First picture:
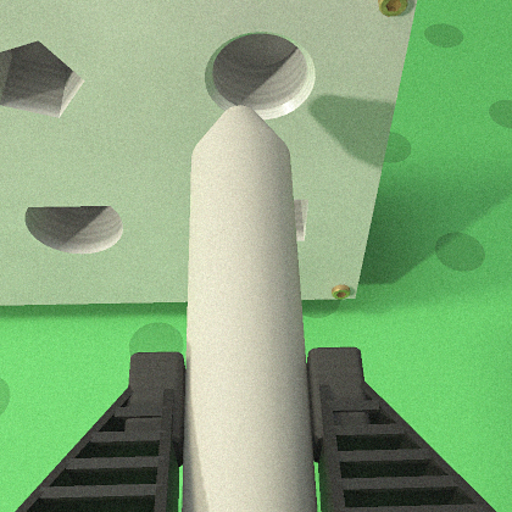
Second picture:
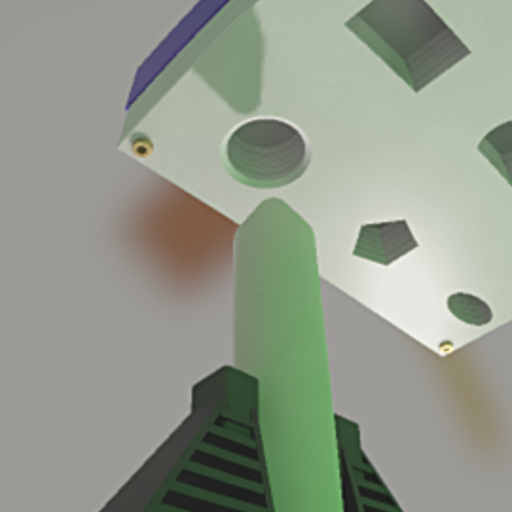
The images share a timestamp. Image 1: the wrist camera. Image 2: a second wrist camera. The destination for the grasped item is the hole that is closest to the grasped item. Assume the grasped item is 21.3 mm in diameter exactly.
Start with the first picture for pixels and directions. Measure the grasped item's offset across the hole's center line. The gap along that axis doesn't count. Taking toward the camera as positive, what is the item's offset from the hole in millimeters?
3 mm

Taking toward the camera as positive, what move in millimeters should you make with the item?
-3 mm

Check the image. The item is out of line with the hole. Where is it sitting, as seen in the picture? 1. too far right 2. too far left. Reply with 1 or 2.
2

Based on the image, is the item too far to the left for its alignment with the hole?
Yes
